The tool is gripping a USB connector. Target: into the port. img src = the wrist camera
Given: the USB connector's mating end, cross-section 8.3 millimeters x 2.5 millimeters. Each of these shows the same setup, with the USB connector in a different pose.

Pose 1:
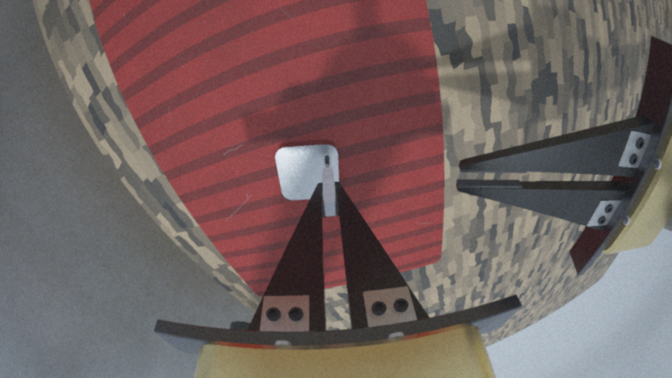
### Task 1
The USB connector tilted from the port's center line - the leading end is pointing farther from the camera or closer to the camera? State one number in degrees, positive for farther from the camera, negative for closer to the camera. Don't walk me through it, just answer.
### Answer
0

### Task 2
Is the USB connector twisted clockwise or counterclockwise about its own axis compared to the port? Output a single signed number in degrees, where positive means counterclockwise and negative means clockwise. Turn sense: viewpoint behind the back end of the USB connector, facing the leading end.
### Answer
0

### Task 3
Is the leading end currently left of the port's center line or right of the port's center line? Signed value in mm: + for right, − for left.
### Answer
0.0

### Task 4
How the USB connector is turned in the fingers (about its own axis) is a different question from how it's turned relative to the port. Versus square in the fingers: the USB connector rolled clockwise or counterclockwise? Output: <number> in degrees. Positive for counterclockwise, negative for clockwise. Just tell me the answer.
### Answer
0

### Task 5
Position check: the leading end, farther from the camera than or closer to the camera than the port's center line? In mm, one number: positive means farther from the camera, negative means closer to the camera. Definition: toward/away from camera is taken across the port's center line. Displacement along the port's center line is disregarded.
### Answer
0.0

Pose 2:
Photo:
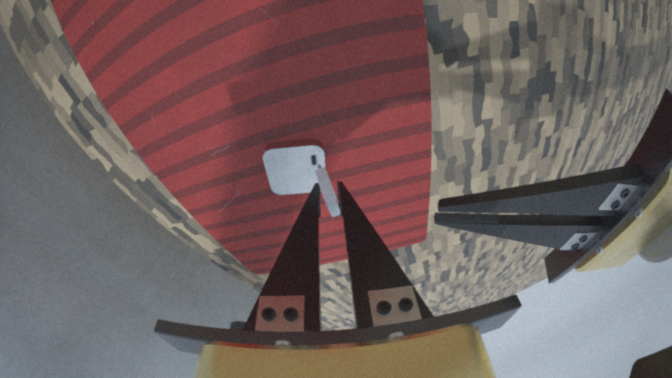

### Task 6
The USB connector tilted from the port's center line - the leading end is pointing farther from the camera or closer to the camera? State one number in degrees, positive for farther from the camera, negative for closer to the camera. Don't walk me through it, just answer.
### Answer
9

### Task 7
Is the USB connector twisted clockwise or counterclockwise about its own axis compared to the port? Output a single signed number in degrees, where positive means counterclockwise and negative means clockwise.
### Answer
13

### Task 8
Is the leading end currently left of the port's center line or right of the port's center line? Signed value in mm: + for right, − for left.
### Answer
4.0

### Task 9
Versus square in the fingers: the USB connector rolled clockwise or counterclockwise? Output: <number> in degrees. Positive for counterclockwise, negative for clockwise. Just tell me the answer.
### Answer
14

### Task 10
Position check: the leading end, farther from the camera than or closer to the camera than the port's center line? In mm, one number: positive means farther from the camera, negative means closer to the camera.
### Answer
-2.8

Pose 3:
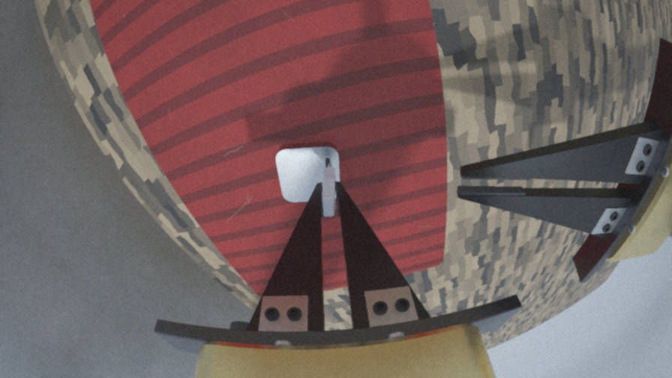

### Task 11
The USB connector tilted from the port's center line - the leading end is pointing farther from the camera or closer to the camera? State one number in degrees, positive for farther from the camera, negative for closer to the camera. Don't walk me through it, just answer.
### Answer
0

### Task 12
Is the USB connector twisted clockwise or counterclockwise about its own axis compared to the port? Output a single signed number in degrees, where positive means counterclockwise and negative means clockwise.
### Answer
0

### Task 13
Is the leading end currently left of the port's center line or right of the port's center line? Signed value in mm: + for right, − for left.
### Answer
1.4

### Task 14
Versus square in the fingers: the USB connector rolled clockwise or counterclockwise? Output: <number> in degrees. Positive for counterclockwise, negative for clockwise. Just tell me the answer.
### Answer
0

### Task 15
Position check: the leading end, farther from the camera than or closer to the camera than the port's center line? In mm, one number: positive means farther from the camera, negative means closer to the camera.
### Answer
-0.5

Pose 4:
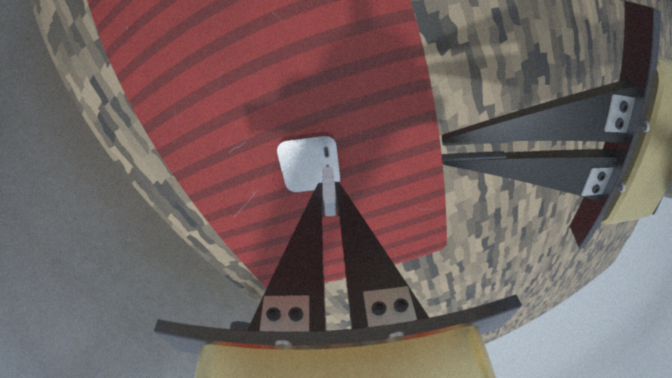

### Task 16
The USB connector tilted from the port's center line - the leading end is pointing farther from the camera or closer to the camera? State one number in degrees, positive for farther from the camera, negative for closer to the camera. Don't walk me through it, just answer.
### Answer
0

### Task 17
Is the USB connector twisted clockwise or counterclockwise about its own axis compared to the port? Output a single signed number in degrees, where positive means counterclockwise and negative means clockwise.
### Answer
-4

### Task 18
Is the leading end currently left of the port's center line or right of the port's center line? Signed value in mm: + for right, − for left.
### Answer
0.2

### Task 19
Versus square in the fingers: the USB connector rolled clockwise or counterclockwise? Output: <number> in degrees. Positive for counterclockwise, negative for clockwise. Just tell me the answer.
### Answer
0

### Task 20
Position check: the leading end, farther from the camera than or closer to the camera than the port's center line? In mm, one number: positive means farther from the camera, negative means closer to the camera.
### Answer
1.5

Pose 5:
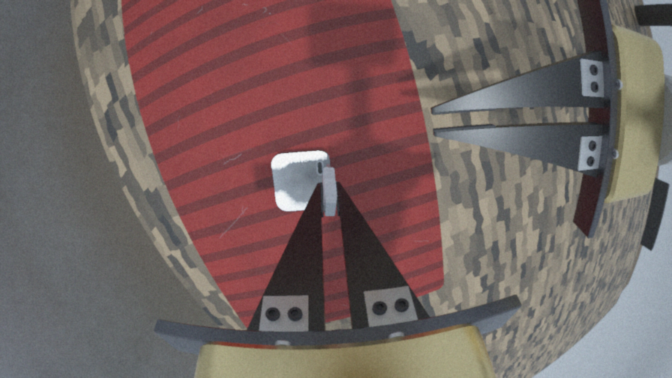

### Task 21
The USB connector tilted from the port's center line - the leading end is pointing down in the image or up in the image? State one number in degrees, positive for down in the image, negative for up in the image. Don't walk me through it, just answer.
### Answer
-17

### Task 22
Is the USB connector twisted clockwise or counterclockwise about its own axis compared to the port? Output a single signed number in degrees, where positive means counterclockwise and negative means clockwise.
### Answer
-8

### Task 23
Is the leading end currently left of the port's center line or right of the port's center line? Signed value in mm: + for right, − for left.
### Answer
5.1

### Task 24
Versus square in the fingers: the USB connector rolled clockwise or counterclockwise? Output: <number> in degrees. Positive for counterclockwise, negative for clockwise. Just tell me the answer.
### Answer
-8

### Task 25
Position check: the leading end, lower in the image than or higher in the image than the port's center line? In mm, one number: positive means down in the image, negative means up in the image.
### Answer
-3.9

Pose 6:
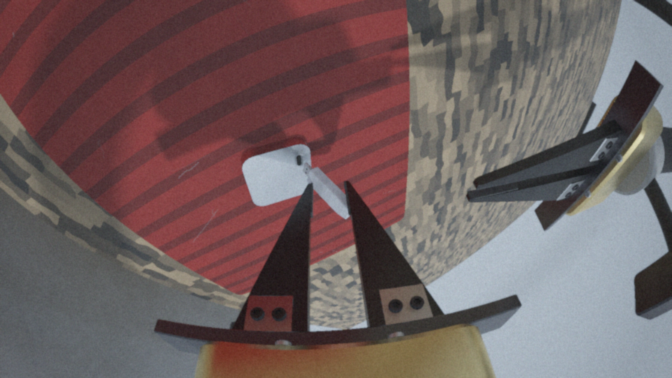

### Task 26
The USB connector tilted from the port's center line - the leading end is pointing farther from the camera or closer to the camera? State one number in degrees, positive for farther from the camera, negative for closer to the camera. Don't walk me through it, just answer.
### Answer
-19

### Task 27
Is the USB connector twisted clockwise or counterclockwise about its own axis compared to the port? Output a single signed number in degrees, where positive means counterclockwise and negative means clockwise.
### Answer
-8

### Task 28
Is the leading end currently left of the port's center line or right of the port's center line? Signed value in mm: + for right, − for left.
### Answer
1.3

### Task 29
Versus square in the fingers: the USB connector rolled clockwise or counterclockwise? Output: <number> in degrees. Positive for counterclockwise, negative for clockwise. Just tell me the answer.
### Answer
-19

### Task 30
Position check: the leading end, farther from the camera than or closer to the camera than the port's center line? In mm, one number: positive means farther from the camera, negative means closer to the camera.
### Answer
2.7

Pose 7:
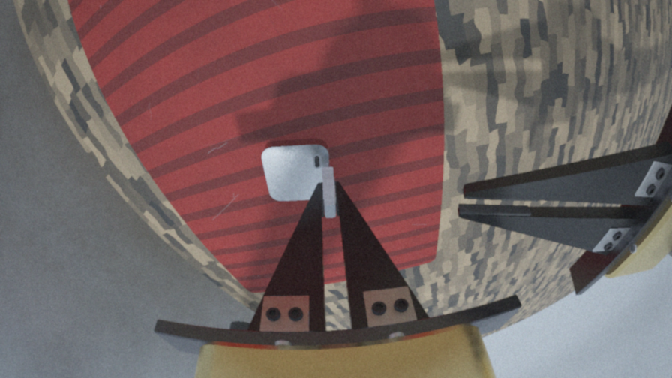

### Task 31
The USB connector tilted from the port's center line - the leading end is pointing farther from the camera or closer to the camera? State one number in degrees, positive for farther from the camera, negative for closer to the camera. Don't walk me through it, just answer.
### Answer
1

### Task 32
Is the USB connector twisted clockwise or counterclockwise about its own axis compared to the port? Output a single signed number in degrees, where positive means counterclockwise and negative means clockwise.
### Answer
0

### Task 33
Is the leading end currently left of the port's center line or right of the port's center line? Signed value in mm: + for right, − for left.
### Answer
6.6

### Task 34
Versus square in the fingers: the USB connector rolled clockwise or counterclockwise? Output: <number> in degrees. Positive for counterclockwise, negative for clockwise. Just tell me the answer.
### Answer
-1

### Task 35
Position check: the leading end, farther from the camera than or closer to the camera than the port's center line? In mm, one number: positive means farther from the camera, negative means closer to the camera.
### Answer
5.1

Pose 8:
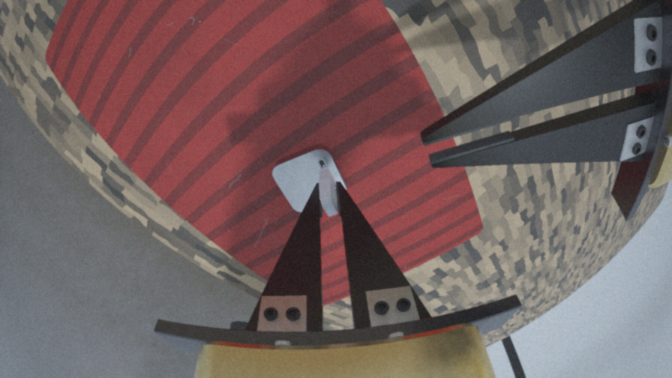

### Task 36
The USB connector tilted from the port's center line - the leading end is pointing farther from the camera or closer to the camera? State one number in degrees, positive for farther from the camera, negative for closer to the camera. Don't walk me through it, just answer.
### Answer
0

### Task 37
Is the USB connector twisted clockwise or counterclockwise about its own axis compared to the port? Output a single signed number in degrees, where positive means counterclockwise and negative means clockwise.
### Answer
2

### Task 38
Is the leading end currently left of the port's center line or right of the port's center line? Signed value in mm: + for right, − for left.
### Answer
2.0

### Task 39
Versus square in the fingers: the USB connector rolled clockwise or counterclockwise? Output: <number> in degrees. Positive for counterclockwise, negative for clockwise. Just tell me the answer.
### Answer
22

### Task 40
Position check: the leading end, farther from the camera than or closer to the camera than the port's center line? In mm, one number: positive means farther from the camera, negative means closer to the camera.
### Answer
0.2
